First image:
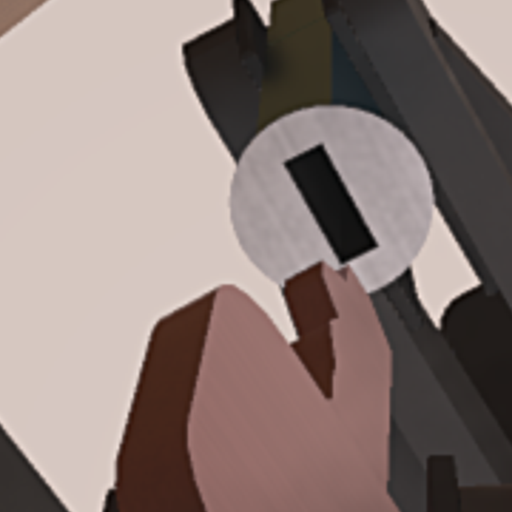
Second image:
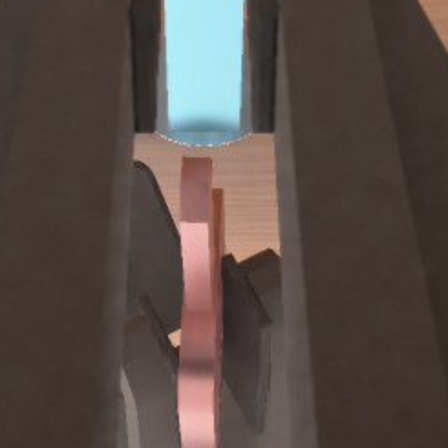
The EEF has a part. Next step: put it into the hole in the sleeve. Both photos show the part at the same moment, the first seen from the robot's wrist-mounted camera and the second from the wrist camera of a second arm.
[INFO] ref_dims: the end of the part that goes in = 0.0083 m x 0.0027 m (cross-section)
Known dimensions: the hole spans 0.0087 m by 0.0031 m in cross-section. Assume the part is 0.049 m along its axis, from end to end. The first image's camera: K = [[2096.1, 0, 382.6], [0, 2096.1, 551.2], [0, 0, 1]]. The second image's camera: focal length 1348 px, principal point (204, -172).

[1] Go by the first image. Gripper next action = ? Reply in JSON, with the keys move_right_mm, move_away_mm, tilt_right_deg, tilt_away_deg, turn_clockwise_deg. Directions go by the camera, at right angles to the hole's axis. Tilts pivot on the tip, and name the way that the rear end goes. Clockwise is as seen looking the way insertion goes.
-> {"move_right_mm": -0.6, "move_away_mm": 0.6, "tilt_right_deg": 2, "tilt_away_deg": 1, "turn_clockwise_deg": 3}
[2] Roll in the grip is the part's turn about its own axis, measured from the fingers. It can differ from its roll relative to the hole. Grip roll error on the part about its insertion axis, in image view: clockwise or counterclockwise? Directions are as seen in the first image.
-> counterclockwise
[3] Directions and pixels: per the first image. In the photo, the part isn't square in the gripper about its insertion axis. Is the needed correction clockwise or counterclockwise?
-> Clockwise
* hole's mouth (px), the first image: (331, 204)
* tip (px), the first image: (340, 289)
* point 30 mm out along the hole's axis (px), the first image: (328, 394)
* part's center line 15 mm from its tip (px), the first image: (331, 392)
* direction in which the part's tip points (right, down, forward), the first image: [0.02, -0.50, 0.87]
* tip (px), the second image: (195, 168)
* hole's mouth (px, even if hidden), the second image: (204, 74)
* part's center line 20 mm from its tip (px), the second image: (200, 260)
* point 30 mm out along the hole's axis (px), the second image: (204, 238)
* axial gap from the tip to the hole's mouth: 16.3 mm
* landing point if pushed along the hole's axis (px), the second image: (194, 72)
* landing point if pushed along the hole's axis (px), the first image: (340, 196)
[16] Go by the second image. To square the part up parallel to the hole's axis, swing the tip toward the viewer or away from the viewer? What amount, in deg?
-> away, 1°
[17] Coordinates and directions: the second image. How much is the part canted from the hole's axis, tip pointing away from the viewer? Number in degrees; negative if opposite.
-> -1
